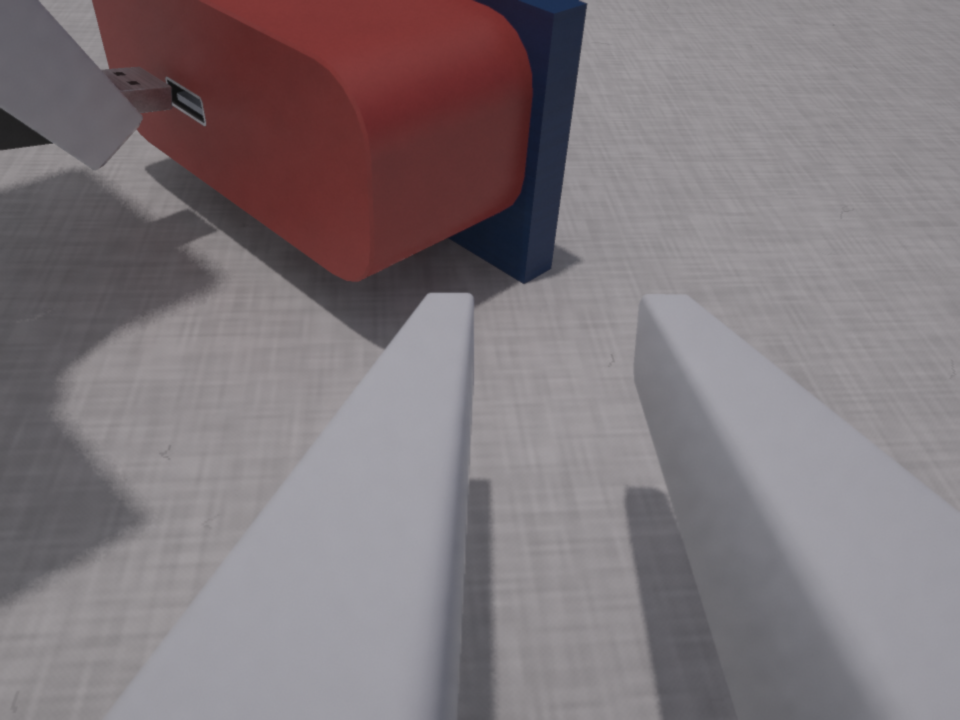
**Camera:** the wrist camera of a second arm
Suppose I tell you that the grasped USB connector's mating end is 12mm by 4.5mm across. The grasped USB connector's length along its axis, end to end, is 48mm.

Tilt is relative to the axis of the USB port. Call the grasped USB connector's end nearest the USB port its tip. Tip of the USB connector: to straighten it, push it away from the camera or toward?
Toward
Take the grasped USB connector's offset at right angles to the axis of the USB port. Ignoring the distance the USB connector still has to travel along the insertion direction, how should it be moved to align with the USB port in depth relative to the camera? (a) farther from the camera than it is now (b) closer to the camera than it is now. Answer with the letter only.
b
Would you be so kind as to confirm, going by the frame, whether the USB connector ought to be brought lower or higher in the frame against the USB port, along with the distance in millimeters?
Lower, 4 mm
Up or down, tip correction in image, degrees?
Up 8.5°
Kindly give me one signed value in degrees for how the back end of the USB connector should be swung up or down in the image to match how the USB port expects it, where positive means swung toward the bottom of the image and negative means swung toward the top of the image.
+8.5°
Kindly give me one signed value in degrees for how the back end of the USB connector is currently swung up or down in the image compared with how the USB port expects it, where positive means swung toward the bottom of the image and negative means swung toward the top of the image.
-8.5°
